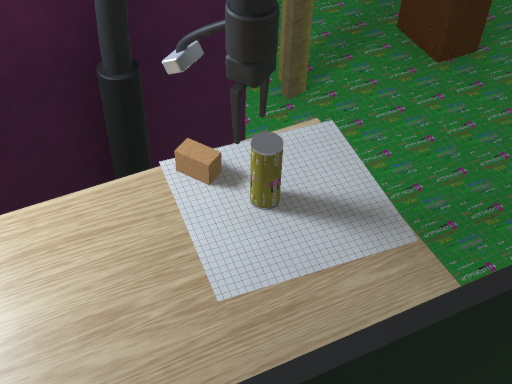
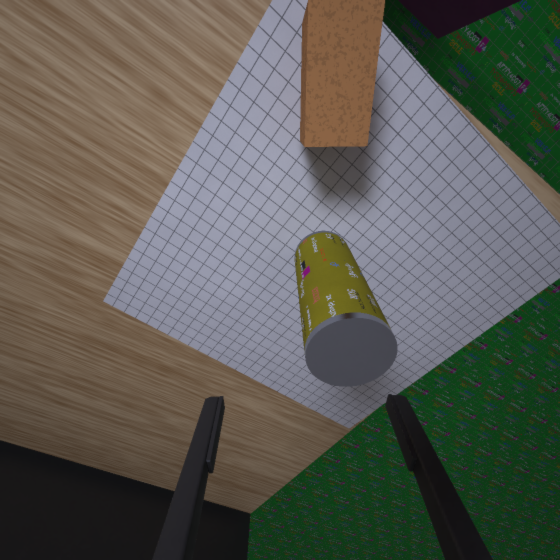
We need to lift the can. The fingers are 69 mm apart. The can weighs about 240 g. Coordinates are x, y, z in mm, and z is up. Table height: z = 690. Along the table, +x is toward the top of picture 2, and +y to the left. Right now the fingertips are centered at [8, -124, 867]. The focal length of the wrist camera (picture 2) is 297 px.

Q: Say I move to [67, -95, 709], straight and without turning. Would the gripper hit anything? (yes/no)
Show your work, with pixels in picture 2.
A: Path of the gripper's tip: [305, 400] to [256, 181]
Height above the table: 177 mm to 19 mm
Nothing is in the way.
Answer: no
